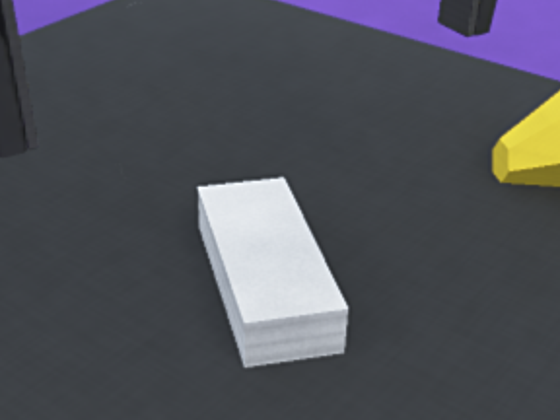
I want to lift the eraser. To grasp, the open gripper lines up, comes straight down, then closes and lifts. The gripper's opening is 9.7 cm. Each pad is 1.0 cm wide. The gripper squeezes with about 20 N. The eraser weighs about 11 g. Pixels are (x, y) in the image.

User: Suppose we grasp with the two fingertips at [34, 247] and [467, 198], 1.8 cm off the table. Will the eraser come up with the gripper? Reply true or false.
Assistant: false
